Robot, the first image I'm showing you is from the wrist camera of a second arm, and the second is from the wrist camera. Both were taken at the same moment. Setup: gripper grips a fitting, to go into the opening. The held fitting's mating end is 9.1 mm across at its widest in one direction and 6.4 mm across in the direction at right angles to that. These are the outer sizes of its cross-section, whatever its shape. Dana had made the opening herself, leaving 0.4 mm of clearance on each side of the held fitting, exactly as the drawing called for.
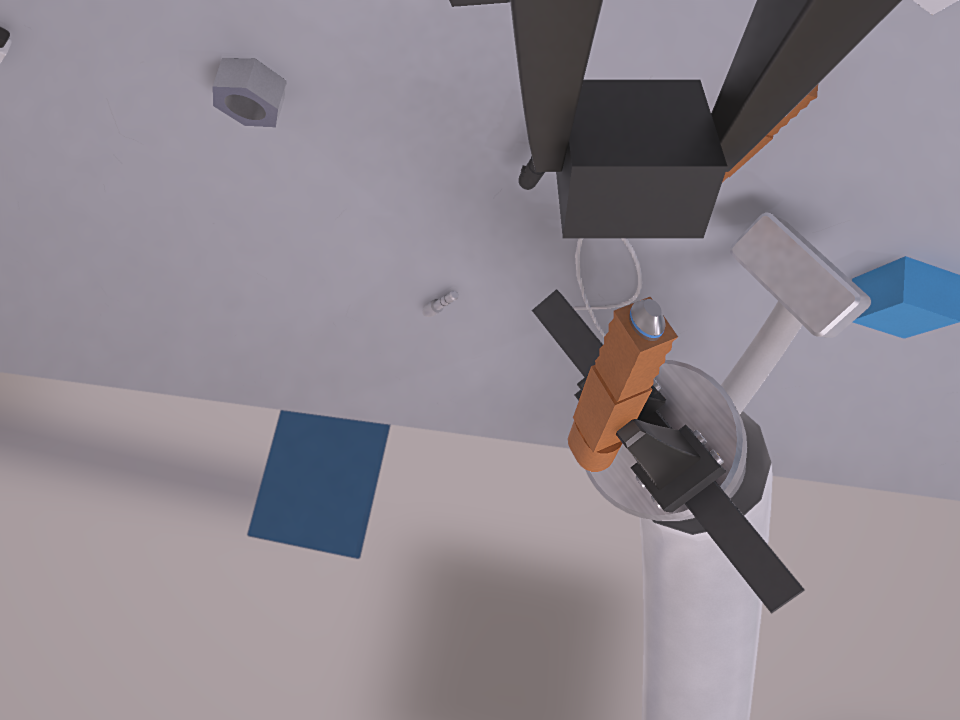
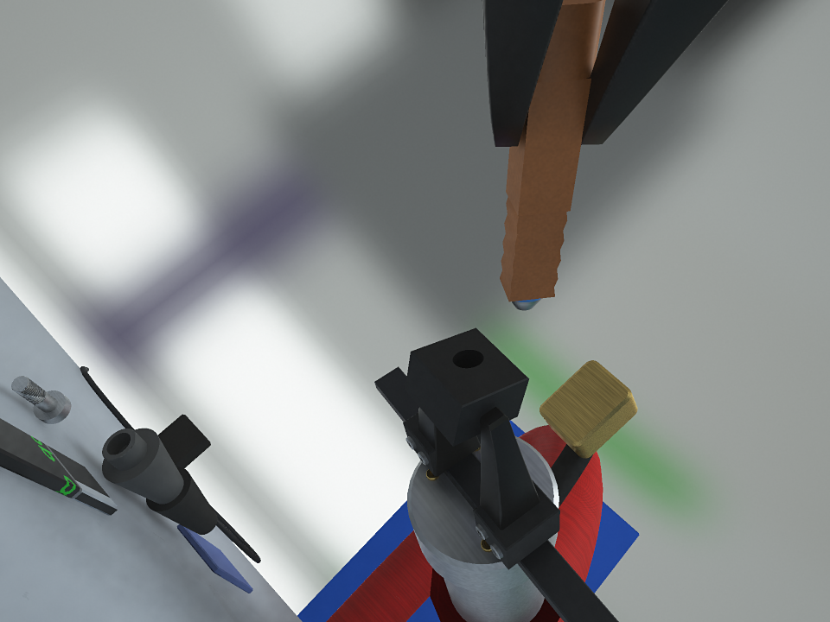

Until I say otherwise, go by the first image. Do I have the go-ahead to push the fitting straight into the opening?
No. Swing the fitting's rear end 4° to the right and 6° toward the viewer, pivoting on its leading end. Turn it 25° anticlockwise, as seen from its rear end. Move the fitting 12.0 mm to the left and 0.7 mm away from the viewer. Then guide it straight in.

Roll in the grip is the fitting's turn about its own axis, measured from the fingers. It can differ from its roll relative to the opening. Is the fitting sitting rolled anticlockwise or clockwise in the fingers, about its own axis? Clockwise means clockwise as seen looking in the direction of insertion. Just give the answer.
anticlockwise
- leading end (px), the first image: (652, 307)
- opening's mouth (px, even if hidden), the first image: (614, 198)
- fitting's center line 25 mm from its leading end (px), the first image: (626, 366)
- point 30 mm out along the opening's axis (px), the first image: (593, 306)
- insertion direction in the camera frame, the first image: [0.00, -0.60, -0.80]
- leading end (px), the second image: (524, 306)
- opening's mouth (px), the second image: (468, 358)
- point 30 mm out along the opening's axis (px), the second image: (487, 273)
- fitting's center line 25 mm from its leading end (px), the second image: (534, 222)
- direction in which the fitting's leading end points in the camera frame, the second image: [0.02, 0.75, 0.66]
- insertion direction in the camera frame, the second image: [-0.10, 0.77, 0.63]
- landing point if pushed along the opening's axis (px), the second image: (504, 379)
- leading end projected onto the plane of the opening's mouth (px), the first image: (679, 213)
